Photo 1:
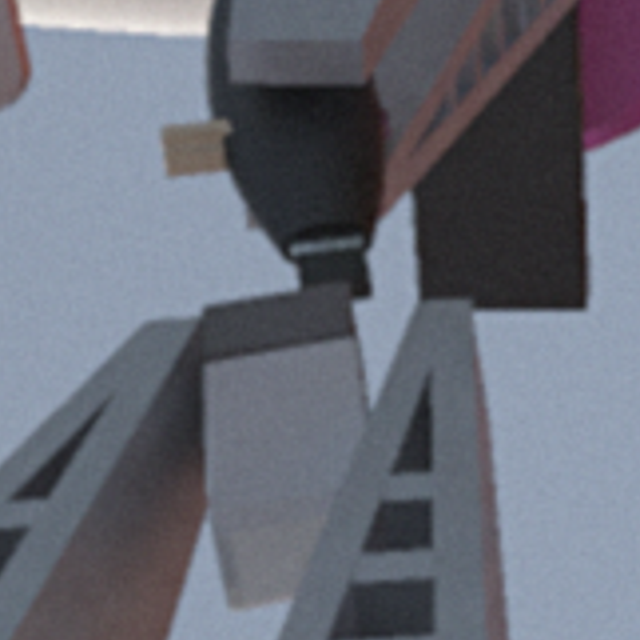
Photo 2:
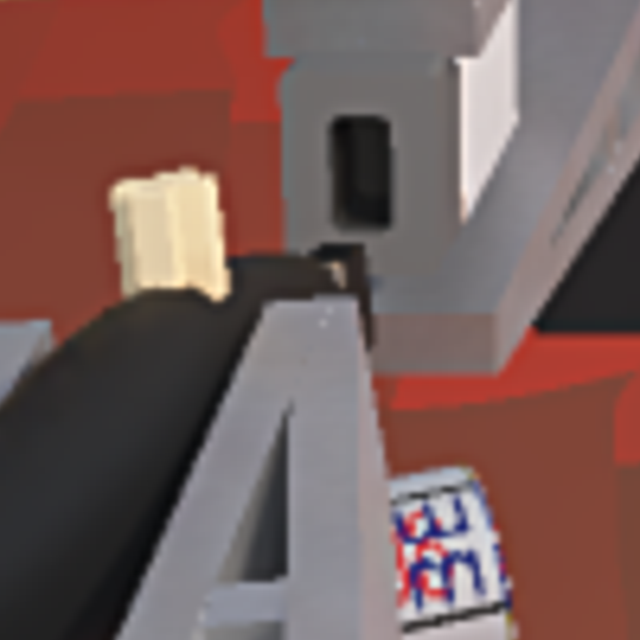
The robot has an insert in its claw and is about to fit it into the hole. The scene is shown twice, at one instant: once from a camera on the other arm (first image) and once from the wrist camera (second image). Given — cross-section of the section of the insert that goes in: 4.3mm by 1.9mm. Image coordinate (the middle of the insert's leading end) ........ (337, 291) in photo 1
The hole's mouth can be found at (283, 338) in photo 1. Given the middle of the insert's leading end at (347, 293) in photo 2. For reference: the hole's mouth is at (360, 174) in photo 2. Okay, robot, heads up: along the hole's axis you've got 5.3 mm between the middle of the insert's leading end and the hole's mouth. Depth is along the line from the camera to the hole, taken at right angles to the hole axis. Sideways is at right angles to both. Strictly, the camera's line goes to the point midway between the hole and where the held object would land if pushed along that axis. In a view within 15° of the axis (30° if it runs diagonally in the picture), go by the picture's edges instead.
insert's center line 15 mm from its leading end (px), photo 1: (308, 165)
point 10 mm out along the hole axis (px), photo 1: (275, 263)
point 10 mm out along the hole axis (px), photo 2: (316, 244)
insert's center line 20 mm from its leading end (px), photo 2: (178, 435)
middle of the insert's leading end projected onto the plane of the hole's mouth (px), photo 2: (370, 255)
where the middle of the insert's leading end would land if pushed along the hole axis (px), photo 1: (343, 332)
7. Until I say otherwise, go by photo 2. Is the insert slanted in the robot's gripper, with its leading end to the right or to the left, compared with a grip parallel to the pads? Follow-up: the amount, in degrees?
right, 7°
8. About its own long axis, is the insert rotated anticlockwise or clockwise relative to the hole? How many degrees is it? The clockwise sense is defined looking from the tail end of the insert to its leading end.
anticlockwise, 5°
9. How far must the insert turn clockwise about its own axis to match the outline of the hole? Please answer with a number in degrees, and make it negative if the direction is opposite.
+5
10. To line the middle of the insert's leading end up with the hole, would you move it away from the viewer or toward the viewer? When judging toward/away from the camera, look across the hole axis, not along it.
toward
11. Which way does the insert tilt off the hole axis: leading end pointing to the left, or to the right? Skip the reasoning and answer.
right
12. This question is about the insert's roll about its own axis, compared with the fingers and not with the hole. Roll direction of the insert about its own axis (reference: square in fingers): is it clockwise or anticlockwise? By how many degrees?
0°
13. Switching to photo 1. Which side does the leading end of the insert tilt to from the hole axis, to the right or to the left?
right
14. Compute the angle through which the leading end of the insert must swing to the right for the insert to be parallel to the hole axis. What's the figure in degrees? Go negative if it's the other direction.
-3
